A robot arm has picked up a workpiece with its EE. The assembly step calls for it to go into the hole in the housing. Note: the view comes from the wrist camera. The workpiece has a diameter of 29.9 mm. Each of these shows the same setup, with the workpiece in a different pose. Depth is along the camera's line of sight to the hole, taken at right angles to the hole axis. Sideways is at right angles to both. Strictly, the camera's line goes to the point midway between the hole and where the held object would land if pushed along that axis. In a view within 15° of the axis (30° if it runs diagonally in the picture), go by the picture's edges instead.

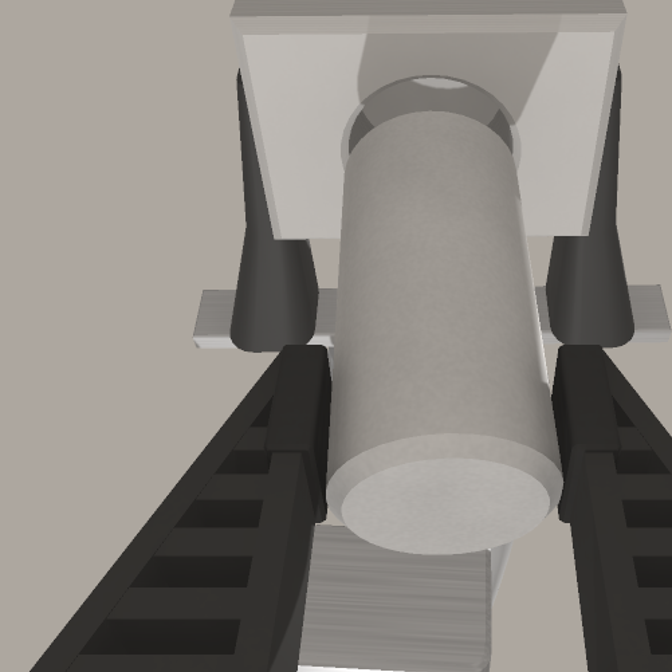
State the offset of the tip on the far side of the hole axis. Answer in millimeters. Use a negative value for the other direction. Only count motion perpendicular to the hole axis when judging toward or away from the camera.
-4.5

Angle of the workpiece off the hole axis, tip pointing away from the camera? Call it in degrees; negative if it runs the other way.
-3

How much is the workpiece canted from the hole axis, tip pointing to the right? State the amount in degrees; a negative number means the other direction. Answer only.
-1

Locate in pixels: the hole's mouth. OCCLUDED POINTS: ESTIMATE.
(431, 156)

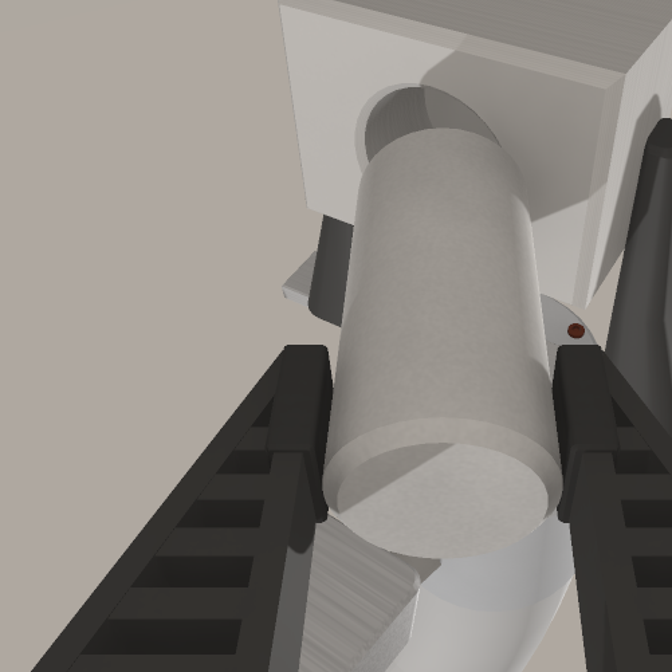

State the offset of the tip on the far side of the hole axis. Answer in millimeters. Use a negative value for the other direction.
-4.0

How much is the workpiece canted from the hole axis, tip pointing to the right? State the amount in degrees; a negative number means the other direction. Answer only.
-24

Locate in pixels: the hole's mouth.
(430, 169)

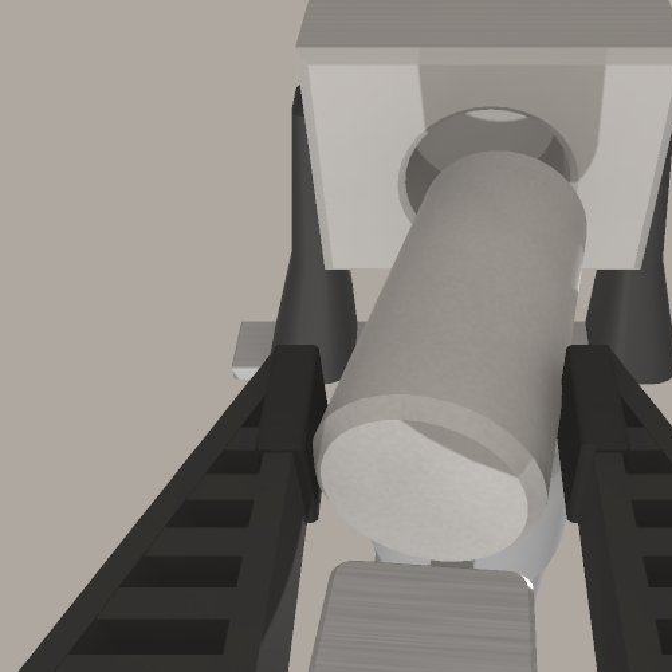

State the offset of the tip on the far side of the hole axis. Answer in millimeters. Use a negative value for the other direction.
1.0

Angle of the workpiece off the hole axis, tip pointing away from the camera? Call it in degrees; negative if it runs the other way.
7

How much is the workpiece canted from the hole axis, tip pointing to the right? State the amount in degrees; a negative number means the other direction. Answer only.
12

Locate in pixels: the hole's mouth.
(487, 187)

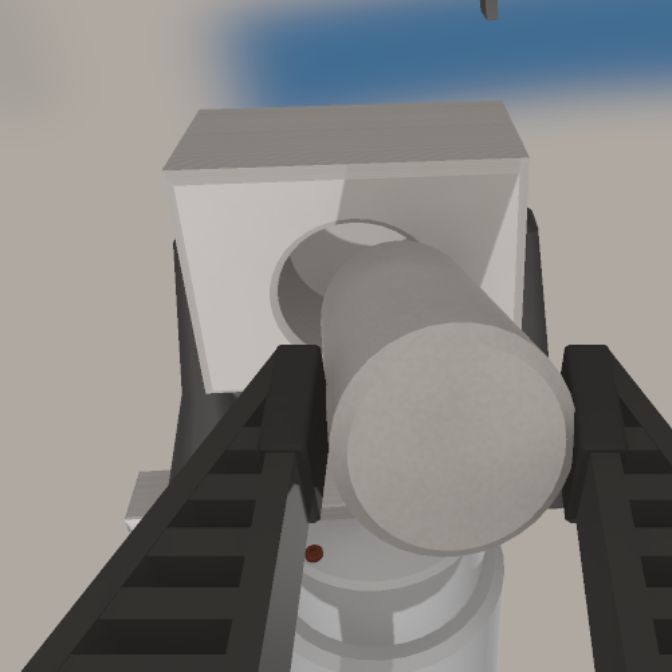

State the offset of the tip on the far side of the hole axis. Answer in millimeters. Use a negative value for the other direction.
1.0

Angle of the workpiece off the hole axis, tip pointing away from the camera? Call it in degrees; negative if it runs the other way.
16

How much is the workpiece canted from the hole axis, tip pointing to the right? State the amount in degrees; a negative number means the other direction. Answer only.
-5

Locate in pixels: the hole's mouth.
(358, 298)

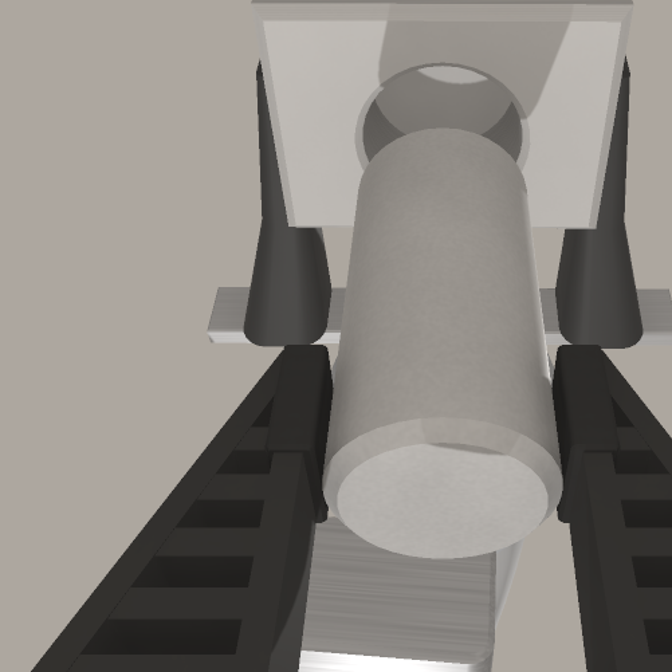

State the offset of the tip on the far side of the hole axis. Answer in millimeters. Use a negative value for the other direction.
-0.7

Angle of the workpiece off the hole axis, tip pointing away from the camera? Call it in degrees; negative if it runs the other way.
0

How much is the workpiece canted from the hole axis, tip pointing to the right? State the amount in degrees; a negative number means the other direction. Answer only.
0

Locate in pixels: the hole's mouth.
(442, 144)
